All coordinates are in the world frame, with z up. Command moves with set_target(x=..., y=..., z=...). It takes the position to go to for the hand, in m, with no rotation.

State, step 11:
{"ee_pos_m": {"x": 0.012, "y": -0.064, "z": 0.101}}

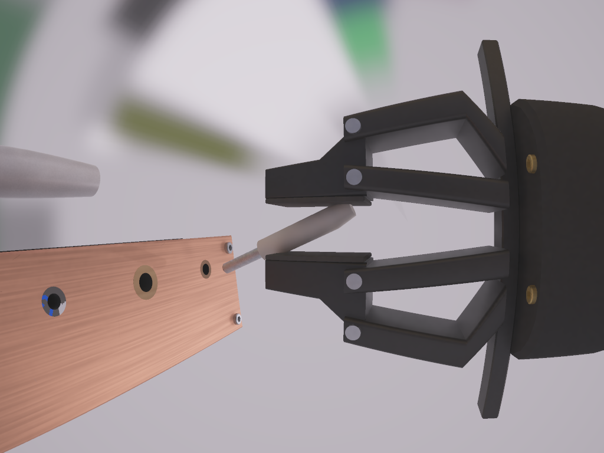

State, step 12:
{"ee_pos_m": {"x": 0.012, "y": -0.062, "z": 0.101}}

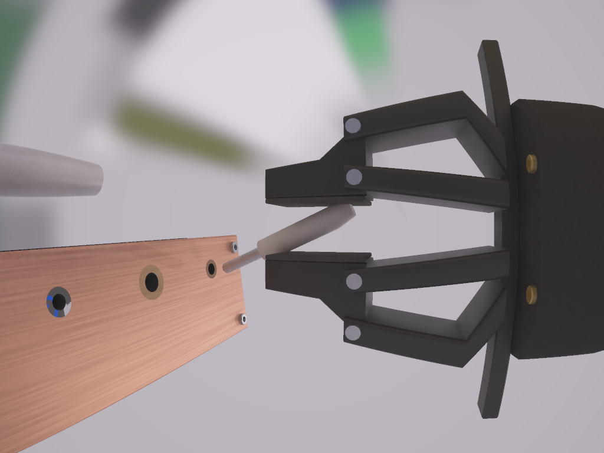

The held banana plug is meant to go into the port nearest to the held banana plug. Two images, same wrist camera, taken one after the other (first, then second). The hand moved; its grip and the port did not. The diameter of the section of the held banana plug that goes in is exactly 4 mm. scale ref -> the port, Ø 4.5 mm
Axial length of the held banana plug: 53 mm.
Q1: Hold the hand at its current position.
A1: set_target(x=0.012, y=-0.062, z=0.101)
